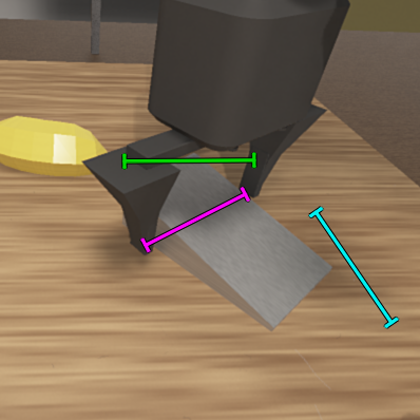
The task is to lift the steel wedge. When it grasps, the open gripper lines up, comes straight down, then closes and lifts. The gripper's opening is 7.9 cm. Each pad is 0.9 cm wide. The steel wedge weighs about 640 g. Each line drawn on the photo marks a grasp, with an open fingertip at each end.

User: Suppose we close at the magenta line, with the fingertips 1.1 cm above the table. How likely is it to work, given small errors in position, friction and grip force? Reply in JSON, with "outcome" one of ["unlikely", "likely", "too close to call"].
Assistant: {"outcome": "likely"}
